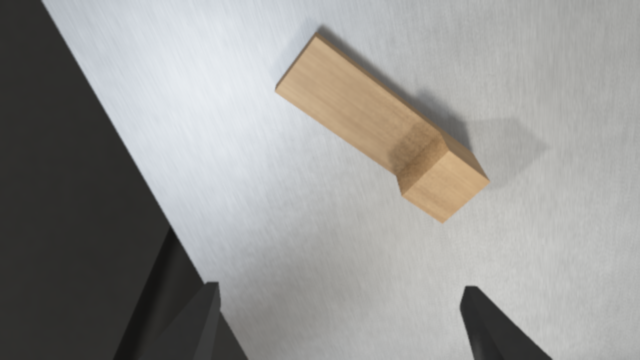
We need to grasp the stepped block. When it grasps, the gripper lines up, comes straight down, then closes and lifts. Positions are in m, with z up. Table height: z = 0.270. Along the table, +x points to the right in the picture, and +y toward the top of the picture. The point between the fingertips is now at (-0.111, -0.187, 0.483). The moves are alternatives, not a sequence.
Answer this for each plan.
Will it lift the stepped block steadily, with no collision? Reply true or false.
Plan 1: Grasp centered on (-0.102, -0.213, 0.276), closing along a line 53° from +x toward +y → true
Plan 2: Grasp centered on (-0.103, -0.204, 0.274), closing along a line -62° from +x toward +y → false
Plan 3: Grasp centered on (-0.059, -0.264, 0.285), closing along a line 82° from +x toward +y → false
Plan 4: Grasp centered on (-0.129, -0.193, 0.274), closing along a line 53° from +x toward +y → true
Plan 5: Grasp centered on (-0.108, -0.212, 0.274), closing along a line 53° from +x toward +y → true
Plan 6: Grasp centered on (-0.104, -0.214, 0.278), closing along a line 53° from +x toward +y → true
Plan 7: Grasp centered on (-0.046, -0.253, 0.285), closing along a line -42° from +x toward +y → false
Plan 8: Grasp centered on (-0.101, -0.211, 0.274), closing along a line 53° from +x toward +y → true
